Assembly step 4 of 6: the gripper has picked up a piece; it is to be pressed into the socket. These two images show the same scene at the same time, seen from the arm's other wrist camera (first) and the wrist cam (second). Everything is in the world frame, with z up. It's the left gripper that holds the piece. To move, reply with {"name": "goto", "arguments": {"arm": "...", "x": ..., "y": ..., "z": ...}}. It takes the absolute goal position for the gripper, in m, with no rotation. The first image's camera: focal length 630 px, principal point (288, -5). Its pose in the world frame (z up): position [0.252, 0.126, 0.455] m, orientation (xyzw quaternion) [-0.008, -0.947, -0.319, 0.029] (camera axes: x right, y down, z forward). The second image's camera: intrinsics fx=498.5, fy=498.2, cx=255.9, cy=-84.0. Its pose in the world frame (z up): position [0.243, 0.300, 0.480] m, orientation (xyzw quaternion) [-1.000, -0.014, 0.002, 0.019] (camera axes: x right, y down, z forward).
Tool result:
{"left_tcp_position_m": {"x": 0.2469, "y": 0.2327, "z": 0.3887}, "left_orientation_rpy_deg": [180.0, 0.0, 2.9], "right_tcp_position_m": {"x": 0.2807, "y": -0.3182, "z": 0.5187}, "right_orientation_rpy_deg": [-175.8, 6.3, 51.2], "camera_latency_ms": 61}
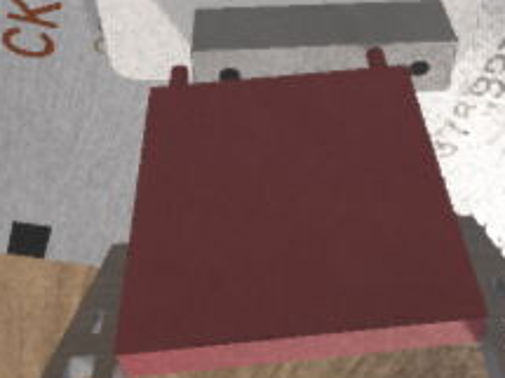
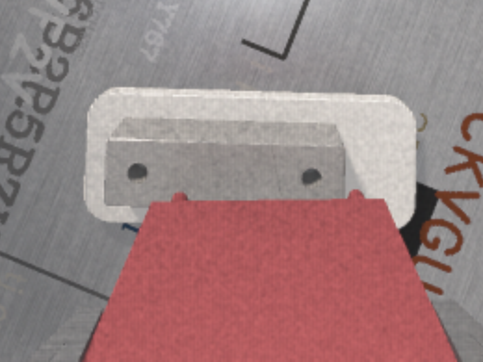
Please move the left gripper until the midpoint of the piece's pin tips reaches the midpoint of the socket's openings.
{"name": "goto", "arguments": {"arm": "left", "x": 0.2352, "y": 0.2378, "z": 0.3882}}
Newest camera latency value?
61 ms
